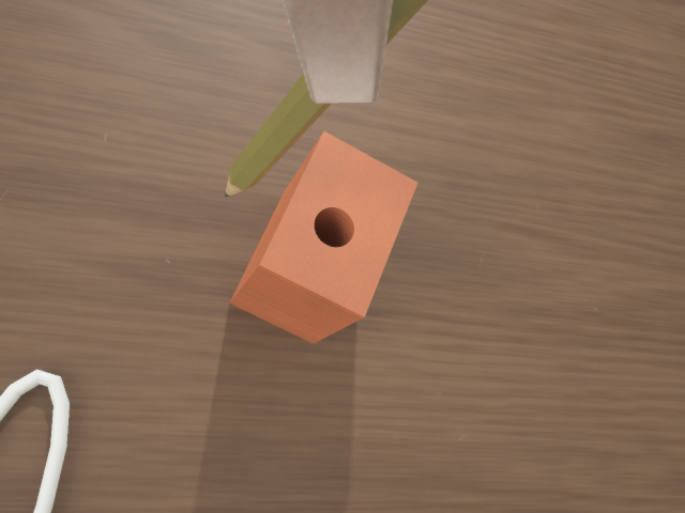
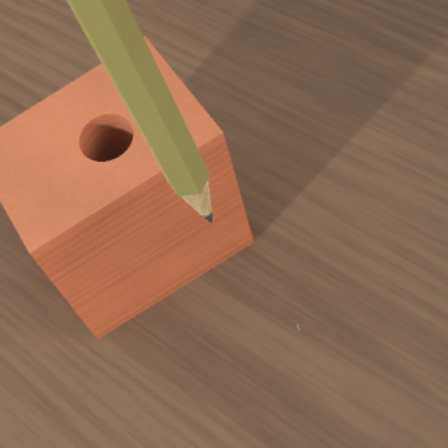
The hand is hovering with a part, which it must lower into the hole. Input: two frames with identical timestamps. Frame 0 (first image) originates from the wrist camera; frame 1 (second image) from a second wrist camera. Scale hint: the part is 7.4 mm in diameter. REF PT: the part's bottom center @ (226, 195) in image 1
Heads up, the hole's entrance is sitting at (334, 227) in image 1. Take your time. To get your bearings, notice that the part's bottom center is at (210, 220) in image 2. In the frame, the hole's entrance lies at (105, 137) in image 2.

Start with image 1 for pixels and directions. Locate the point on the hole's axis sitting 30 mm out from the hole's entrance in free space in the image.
(374, 186)
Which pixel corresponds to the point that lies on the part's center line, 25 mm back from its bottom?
(257, 158)
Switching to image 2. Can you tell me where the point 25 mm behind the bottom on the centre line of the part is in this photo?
(169, 140)
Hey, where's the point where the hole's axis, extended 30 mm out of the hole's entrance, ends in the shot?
(60, 45)
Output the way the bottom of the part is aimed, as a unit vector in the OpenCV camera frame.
[0.40, 0.53, 0.75]
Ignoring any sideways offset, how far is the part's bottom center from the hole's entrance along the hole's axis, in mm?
1.3 mm
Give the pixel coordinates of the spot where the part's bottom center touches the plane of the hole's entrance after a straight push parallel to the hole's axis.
(211, 223)
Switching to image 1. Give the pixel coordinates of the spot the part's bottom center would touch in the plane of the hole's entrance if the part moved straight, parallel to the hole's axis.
(225, 197)
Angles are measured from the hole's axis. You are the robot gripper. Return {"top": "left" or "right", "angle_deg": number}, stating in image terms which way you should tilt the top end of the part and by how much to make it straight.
{"top": "left", "angle_deg": 7.6}
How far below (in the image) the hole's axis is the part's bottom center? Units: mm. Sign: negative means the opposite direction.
-4.9
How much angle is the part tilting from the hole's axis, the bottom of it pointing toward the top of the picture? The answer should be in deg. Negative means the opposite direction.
0.1
